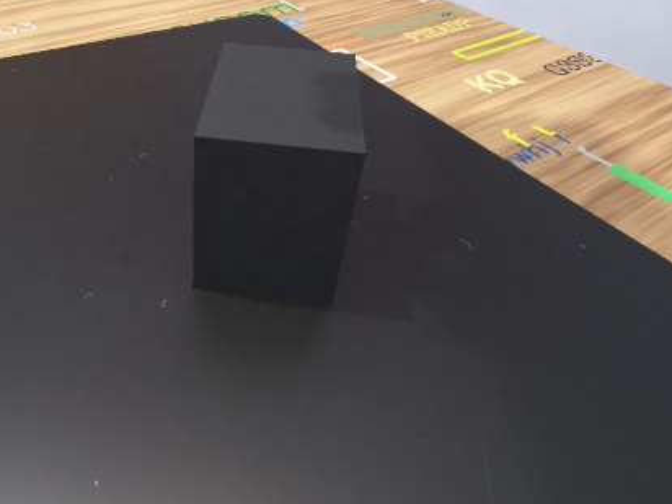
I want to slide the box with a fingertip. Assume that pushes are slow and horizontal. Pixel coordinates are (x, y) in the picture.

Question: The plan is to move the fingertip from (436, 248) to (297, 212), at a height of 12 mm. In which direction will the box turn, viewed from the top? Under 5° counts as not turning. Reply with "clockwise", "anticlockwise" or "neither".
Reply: neither
